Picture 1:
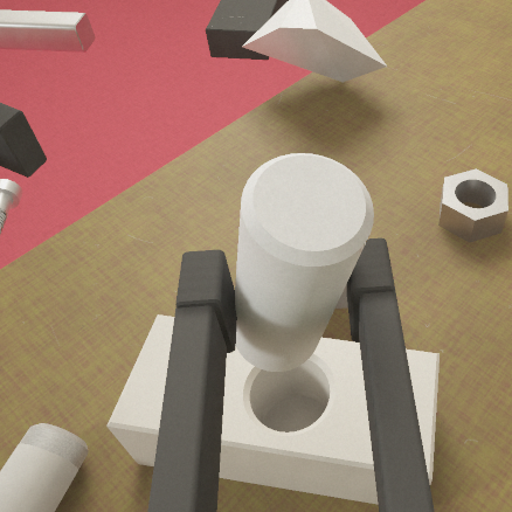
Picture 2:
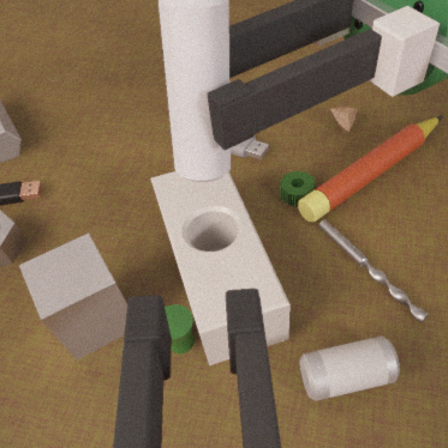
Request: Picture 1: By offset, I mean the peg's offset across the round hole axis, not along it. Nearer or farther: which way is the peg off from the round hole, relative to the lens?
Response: Nearer

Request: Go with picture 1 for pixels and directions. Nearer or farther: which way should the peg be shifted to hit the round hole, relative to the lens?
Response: Farther

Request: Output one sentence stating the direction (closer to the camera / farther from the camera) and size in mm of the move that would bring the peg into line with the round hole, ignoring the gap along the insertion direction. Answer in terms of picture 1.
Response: Move it 0.7 mm farther from the camera.

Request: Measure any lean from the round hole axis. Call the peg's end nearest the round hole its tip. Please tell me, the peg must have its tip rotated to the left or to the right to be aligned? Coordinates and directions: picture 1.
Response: To the right.

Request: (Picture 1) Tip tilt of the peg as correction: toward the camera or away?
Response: As correction, the tip should be tilted 13° toward the camera.
